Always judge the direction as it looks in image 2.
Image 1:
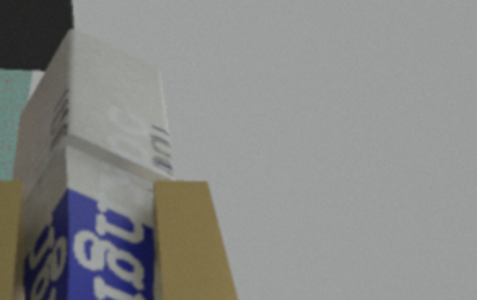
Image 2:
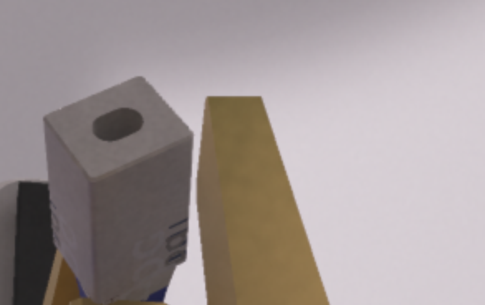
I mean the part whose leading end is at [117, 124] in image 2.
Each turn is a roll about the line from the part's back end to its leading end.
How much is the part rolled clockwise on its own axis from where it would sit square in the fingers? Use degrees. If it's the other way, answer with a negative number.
-28.2

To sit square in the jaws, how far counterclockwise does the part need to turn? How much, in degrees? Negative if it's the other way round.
-28.2
